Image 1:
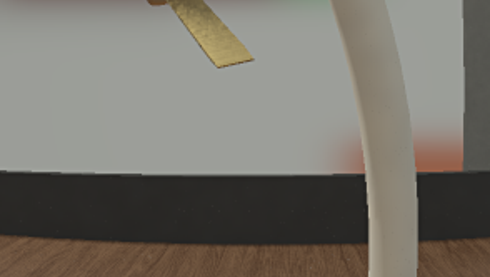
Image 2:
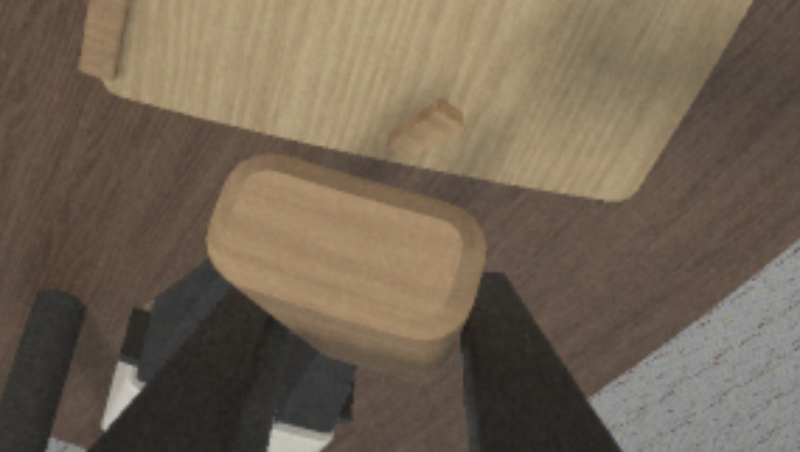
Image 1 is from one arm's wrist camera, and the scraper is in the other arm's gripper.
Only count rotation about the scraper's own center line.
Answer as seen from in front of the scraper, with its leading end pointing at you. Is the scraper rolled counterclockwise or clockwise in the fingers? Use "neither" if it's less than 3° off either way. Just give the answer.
counterclockwise
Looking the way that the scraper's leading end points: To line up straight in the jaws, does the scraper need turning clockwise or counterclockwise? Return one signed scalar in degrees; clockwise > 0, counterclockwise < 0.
-17
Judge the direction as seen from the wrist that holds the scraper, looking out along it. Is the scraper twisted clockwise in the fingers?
yes
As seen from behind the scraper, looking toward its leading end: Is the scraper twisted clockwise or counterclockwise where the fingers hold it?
clockwise
